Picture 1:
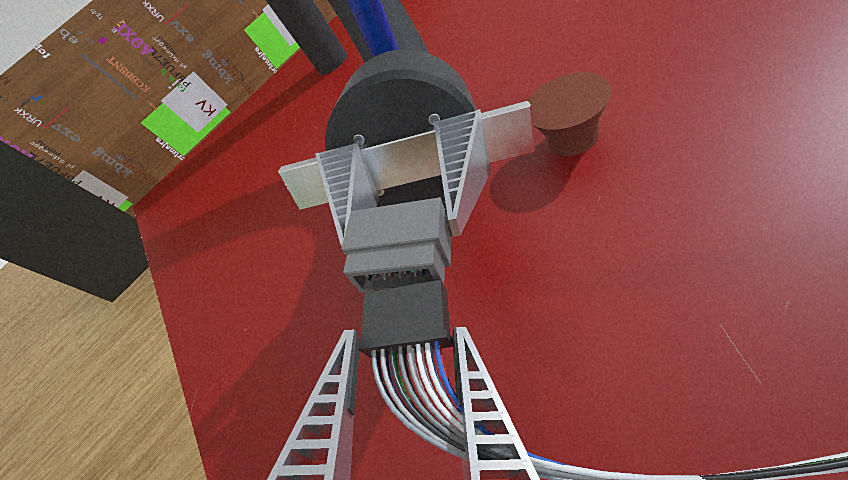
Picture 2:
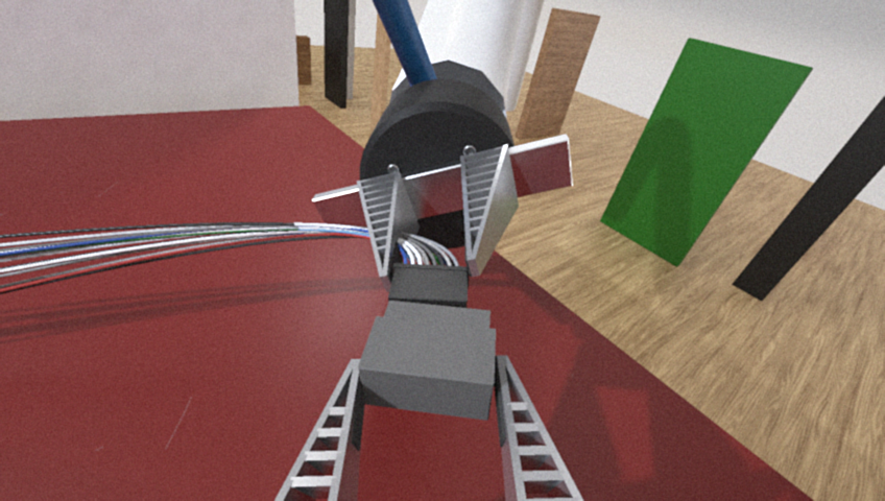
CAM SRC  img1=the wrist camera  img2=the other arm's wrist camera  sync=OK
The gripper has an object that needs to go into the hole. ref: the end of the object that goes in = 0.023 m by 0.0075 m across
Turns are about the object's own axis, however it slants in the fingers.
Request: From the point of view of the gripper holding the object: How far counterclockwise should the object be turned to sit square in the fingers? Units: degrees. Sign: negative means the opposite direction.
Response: -17
